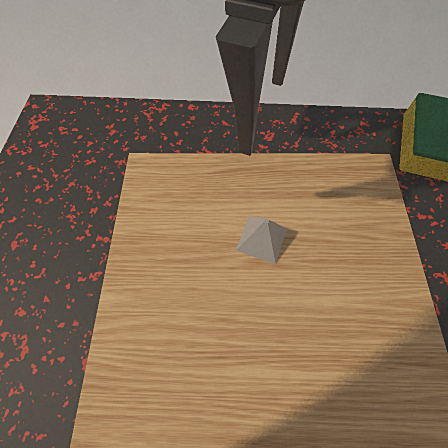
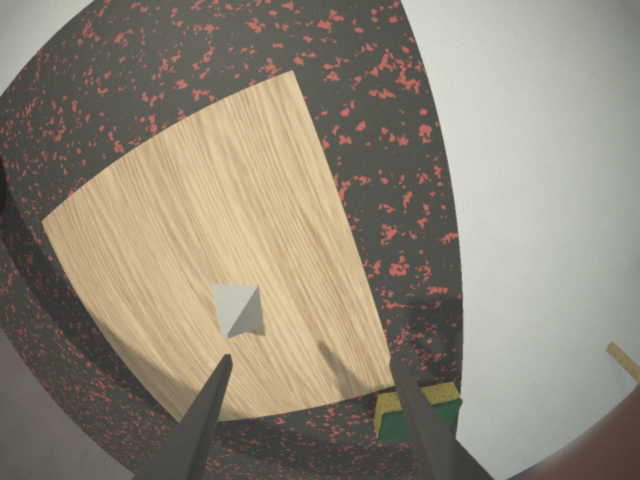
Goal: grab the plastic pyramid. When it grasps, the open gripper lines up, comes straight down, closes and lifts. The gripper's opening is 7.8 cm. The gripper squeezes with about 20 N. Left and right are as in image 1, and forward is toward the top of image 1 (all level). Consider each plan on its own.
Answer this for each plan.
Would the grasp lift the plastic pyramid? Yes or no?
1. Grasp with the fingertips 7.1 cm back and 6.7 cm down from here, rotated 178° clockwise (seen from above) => Yes
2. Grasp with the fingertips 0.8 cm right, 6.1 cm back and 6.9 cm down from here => Yes
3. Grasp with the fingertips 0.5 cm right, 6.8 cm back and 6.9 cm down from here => Yes
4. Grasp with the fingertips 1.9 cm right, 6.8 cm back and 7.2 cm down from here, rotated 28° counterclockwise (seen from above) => No
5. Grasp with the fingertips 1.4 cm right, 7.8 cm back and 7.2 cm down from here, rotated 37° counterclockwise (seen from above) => No
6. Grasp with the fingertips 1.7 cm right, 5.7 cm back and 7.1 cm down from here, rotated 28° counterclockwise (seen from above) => No
